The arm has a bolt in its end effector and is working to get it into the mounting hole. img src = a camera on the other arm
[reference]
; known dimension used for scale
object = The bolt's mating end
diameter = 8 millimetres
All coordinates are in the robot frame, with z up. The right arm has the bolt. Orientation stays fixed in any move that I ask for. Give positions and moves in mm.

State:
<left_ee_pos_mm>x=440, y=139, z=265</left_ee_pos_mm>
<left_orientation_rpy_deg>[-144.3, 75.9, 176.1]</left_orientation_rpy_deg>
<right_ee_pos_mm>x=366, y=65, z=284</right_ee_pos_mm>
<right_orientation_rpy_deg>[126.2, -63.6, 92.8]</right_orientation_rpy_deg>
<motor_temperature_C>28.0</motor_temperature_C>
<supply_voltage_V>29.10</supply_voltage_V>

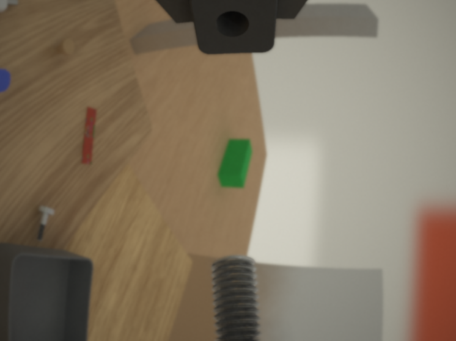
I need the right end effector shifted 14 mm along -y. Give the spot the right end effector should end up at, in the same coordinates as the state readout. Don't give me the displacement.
x=366, y=51, z=284
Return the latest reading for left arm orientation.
[-144.3, 75.9, 176.1]
